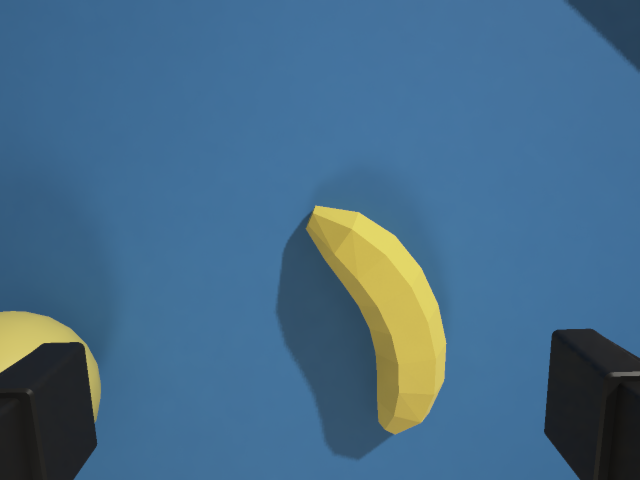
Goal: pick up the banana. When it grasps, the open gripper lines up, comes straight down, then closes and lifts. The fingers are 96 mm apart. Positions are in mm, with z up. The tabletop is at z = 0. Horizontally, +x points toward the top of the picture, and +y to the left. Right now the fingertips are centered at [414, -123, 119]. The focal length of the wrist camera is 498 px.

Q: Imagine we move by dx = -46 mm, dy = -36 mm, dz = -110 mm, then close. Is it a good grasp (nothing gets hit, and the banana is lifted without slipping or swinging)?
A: Yes
